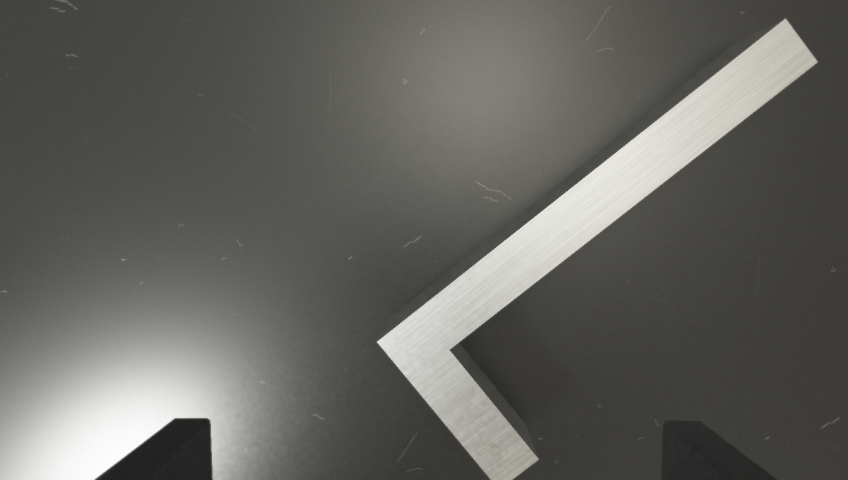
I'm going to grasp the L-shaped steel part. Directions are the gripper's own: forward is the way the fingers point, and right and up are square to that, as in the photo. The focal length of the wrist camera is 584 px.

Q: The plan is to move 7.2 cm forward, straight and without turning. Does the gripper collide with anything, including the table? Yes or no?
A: No

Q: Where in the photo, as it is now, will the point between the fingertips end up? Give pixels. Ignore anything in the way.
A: (435, 357)

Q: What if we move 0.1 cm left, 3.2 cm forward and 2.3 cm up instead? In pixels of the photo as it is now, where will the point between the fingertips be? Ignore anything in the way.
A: (431, 312)
